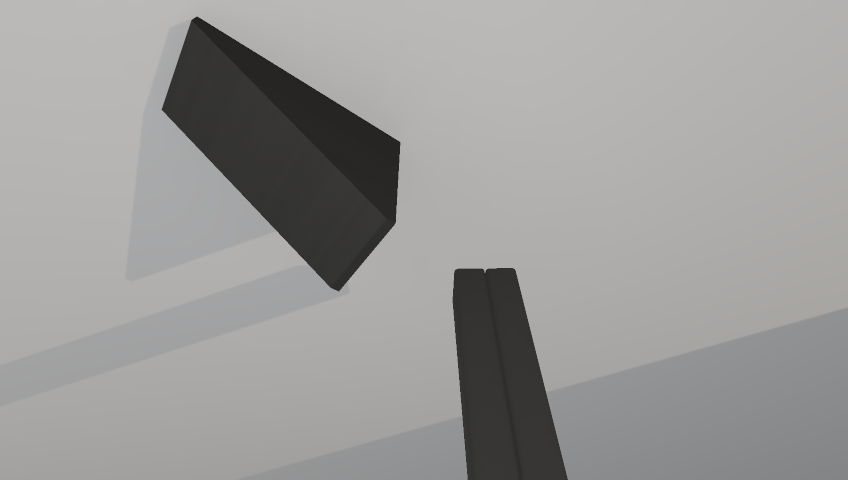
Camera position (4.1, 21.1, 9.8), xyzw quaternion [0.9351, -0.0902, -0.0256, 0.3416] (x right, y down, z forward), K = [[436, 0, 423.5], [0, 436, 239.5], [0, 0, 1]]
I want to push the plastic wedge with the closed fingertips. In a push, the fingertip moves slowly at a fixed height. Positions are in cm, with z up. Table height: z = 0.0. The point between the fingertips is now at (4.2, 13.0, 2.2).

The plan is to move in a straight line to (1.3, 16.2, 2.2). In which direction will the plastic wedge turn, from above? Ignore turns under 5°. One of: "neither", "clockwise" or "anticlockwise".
neither

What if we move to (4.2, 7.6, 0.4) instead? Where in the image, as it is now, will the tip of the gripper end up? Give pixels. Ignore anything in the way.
(492, 351)

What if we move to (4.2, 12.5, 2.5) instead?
(485, 305)

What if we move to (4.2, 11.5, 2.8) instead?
(491, 341)

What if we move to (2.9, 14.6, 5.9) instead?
(422, 389)

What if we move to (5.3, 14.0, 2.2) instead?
(524, 251)

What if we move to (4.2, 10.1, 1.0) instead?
(487, 319)
